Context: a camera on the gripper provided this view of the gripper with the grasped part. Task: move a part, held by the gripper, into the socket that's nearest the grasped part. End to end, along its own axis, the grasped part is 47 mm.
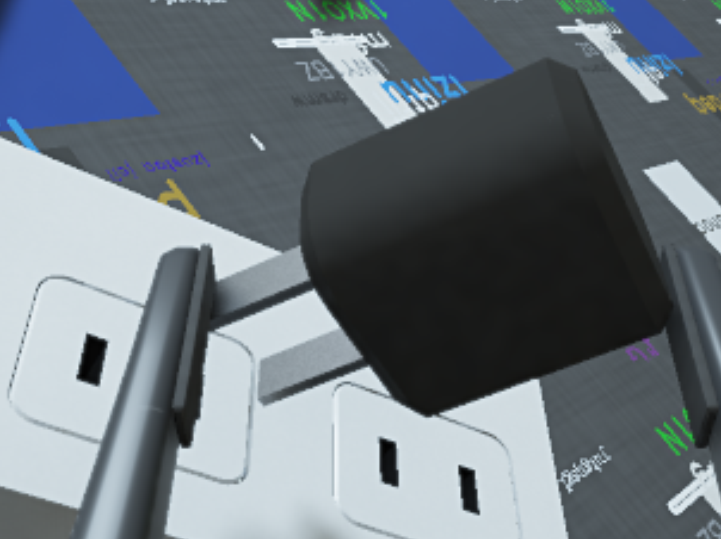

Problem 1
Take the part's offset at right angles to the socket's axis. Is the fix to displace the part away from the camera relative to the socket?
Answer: Yes
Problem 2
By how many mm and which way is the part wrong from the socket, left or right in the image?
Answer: 6.5 mm right
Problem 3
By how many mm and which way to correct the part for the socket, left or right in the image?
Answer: 6.5 mm left
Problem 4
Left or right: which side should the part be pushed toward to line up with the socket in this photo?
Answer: left
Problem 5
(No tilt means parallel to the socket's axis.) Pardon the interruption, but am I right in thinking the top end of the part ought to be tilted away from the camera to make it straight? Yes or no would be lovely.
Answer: No
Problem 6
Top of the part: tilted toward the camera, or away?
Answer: Away
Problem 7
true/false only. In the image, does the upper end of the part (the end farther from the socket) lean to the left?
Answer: false
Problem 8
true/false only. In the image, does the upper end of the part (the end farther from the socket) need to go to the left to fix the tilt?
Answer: true
